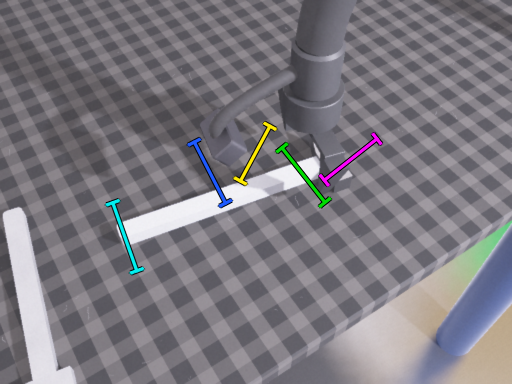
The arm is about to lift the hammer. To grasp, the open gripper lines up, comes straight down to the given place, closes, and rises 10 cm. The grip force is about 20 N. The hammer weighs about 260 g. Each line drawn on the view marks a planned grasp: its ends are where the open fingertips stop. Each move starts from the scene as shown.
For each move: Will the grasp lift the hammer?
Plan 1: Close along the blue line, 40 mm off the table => No.
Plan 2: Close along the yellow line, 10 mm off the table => No.
